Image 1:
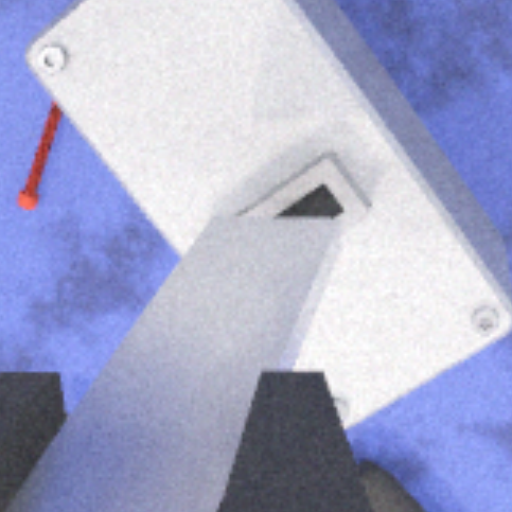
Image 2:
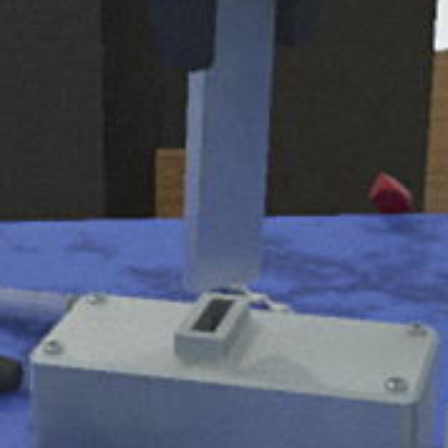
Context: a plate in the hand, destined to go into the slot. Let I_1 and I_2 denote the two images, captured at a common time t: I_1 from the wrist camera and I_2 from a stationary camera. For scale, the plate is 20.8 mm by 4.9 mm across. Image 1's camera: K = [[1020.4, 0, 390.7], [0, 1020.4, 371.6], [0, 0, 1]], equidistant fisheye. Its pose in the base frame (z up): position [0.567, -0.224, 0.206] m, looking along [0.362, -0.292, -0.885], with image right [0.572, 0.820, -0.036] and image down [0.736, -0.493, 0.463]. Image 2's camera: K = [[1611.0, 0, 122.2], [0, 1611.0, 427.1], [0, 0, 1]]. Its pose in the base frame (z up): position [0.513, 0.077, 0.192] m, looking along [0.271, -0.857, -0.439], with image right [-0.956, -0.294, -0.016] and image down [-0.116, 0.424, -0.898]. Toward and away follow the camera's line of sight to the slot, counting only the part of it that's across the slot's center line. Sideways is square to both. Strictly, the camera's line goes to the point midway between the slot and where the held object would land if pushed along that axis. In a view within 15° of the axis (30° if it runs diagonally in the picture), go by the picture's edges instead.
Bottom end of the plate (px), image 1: (277, 230)
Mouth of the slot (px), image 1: (282, 232)
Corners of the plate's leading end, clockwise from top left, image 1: (213, 215), (341, 218), (342, 247), (215, 243)
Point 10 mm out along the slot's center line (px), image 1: (273, 253)
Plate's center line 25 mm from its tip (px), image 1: (239, 298)
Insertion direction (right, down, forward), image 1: [0.04, -0.46, 0.89]
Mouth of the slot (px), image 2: (213, 315)
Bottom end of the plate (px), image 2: (221, 284)
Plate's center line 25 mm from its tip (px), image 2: (226, 181)
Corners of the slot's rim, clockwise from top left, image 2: (212, 297), (236, 300), (214, 333), (189, 330)
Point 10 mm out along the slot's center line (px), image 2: (213, 276)
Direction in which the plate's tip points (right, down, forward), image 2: [-0.02, 0.93, 0.37]
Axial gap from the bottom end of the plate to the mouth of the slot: 9 mm
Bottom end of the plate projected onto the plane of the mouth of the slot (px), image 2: (220, 319)
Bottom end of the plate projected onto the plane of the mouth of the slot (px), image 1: (284, 212)
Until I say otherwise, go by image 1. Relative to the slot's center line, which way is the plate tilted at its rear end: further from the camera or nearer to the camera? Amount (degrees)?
4° further
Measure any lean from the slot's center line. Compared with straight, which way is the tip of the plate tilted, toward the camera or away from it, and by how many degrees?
Toward the camera, 4°
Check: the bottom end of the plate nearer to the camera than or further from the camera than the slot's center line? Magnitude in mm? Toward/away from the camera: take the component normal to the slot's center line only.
3 mm nearer
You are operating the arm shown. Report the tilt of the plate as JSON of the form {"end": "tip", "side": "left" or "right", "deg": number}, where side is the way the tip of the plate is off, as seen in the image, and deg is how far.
{"end": "tip", "side": "right", "deg": 3}
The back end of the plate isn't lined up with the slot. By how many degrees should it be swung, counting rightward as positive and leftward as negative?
+3°
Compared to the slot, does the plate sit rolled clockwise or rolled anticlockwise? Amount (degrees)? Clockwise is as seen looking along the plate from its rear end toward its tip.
35° clockwise
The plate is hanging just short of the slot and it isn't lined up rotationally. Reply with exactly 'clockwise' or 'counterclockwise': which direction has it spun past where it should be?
clockwise
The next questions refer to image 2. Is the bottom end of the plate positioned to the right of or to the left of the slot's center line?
Right
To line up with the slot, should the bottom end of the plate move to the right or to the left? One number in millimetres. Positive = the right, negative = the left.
-2
